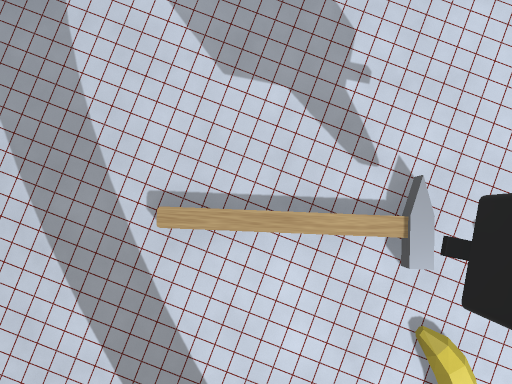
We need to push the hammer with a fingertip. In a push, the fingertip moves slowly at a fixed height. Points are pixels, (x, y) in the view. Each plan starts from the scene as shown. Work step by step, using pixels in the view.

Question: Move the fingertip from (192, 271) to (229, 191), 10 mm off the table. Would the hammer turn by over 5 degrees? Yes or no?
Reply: Center of mass: (397, 229)
Looking along the push, its line passes 150 mm left of the center of mass.
Pushing on the left turns it clockwise.
Answer: Yes

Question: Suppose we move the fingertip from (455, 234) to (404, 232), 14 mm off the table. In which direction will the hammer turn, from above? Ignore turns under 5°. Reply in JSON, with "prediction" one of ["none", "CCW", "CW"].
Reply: Center of mass: (397, 229)
Looking along the push, its line passes 2 mm left of the center of mass.
That leaves almost no lever to turn it.
Answer: {"prediction": "none"}

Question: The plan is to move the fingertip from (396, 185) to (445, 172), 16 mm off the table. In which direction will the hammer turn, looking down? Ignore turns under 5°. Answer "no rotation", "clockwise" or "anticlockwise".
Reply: Center of mass: (397, 229)
Looking along the push, its line passes 38 mm left of the center of mass.
Pushing on the left turns it clockwise.
Answer: clockwise
